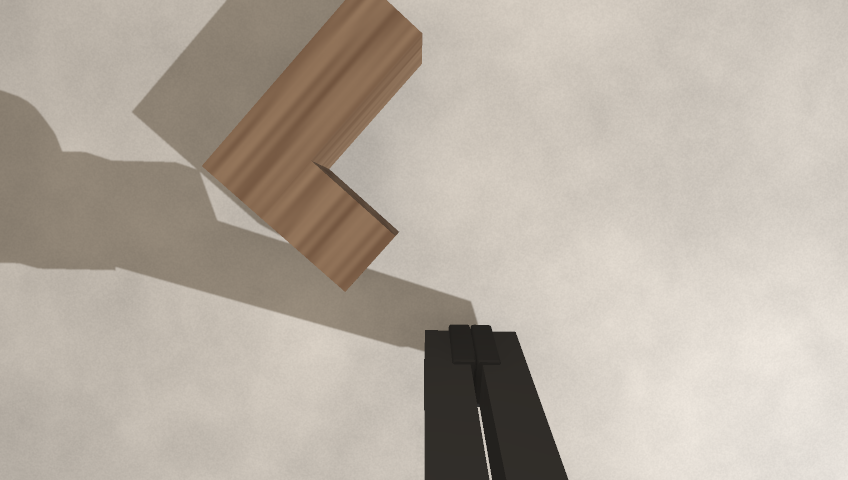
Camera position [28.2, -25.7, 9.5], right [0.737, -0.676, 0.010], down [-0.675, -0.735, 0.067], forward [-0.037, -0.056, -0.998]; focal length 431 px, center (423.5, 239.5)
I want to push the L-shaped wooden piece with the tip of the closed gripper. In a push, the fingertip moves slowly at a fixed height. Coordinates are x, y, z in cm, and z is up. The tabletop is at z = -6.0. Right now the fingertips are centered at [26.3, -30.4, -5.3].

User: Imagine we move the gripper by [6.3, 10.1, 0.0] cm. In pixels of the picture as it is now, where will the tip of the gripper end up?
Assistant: [404, 0]

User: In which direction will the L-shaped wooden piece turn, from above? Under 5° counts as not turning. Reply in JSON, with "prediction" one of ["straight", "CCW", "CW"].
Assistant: {"prediction": "CCW"}

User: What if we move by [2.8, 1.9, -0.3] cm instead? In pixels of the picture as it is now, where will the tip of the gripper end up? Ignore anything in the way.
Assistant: [490, 251]
